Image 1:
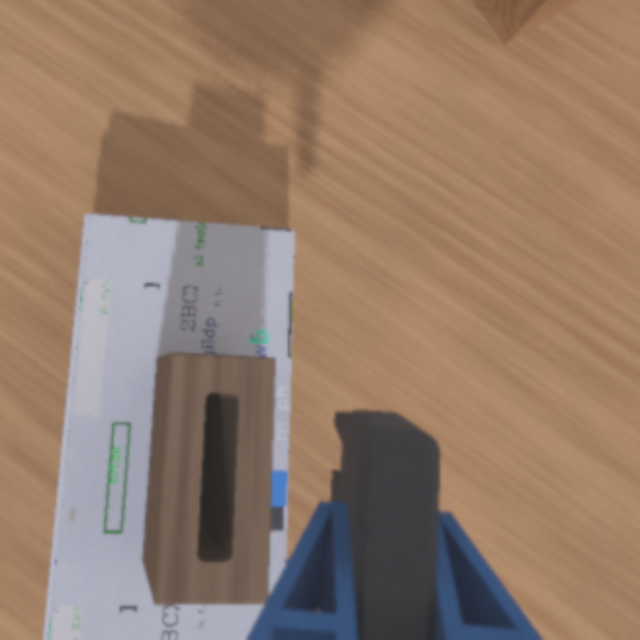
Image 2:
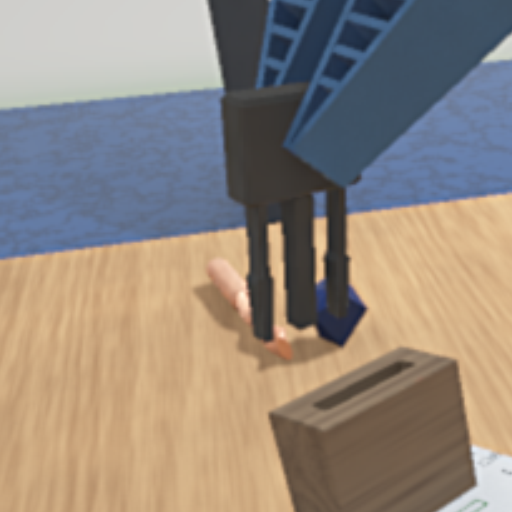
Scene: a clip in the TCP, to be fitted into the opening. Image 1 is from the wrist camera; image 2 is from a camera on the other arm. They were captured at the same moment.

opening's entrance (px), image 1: x=218, y=475
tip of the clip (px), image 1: x=345, y=486
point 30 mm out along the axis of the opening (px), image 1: x=257, y=504
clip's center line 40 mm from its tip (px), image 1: x=384, y=569
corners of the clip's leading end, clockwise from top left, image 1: x=334, y=410, x=364, y=413, x=357, y=565, x=326, y=563
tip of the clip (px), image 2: x=301, y=325
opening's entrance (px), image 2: x=365, y=384
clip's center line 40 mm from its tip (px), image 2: x=294, y=129
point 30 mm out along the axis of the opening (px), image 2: x=333, y=238
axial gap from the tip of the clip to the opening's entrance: 0.0097 m
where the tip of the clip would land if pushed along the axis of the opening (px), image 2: x=312, y=368
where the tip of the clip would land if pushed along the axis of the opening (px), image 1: x=327, y=478
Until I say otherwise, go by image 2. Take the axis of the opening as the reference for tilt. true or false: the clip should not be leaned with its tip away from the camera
true
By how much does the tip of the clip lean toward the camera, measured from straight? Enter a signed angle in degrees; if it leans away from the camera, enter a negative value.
-8°
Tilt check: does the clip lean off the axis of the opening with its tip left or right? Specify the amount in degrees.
left, 10°
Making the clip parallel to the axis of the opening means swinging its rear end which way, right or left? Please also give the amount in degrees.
left, 10°
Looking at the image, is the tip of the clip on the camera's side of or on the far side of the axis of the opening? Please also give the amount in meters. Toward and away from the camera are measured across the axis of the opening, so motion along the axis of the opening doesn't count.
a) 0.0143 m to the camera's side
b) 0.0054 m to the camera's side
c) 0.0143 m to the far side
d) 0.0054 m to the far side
c
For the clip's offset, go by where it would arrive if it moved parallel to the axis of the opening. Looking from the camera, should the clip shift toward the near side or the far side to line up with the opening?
Near side
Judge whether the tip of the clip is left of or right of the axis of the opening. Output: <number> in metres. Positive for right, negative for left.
-0.0098
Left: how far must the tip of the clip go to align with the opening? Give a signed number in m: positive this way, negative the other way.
-0.0098
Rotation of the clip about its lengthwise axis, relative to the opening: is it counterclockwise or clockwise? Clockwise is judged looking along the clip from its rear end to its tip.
clockwise
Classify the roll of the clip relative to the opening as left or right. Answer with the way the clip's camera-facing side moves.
left
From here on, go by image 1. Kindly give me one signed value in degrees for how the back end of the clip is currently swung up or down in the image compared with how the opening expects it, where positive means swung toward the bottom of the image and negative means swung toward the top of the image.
+4°
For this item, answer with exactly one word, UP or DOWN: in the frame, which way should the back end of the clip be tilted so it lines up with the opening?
UP
